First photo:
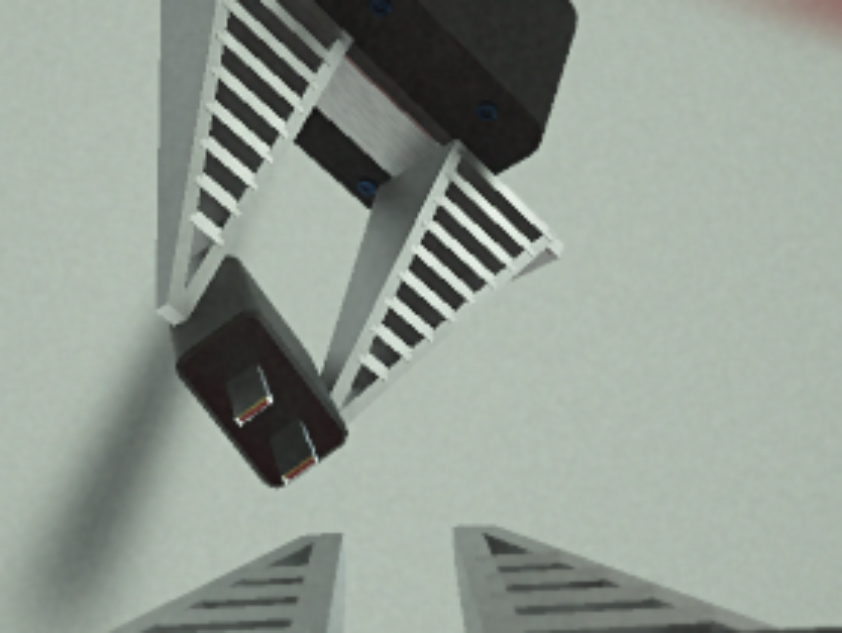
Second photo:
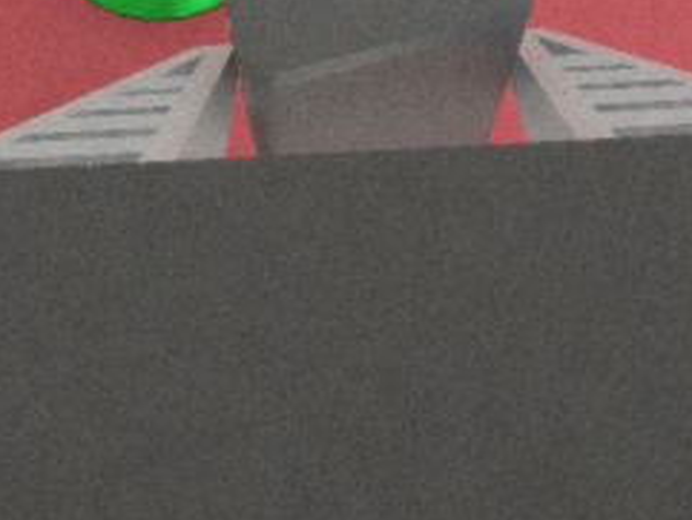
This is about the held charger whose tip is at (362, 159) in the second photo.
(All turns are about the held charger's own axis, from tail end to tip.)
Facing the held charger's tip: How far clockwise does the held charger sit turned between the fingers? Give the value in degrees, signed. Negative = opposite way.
13.2

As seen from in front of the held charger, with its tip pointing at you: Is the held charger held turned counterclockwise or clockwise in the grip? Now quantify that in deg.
13.2° clockwise
